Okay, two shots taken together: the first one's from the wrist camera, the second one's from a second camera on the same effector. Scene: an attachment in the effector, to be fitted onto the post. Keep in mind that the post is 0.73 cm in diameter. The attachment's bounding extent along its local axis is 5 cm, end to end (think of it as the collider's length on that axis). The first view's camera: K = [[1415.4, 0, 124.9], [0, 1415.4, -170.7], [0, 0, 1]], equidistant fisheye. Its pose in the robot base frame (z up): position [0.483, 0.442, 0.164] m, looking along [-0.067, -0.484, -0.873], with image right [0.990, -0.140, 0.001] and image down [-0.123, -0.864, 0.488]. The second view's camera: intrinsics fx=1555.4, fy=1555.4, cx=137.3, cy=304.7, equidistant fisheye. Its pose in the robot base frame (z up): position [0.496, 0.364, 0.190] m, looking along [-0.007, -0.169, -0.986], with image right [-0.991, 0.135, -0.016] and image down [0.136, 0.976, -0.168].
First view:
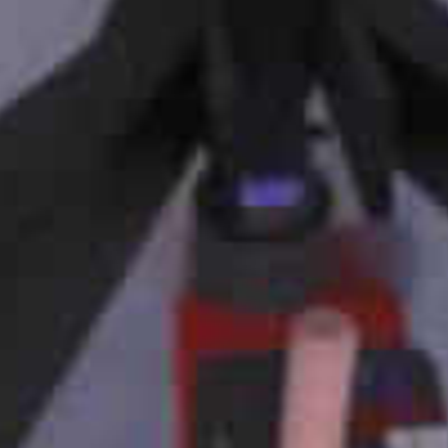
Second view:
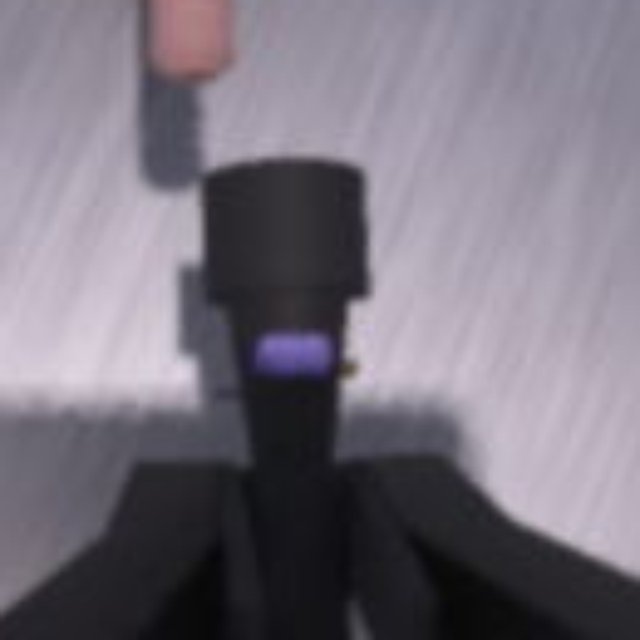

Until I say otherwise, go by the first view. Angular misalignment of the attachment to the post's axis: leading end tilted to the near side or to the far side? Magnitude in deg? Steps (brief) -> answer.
Leading end at [259, 269]
30 mm back along its center line: [268, 36]
If it were straight, that would be at [270, 43]
The difference has a component of 6.4 px to the far side
At about 6.75 px/mm, that's 6.4 / 6.75 = 0.9 mm
Its rear end leans asin(0.9 / 30) = 2° that way, so its leading end points to the near side
Final answer: near side, 2°

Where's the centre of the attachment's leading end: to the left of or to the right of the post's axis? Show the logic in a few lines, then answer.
Leading end at [259, 269], post at [325, 325]
Gap along the axis ≈ 8.7 mm
Pushed straight on, it lands at [256, 323]
Its miss has a component of 68.4 px left
Scale that way ≈ 9.3 px/mm
Offset = 68.4 / 9.3 = 7.4 mm
Final answer: left

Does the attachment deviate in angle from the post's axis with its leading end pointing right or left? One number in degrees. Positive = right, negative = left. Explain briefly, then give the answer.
Leading end at [259, 269]
30 mm back along its center line: [268, 36]
If it were straight, that would be at [270, 43]
The difference has a component of 2.3 px left
At about 11.03 px/mm, that's 2.3 / 11.03 = 0.2 mm
Its rear end leans asin(0.2 / 30) = 0° that way
Final answer: 0
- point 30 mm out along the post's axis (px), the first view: [345, 117]
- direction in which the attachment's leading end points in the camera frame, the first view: [0.03, 0.89, 0.46]
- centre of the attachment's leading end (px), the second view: [282, 175]
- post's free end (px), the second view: [193, 77]
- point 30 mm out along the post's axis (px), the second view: [203, 428]
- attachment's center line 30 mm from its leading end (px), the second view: [294, 532]
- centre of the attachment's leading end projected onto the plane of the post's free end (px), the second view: [278, 78]

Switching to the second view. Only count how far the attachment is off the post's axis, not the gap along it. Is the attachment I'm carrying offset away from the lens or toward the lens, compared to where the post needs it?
It's offset away from the lens.

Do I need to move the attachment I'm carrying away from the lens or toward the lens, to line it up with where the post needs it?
I need to move it toward the lens.
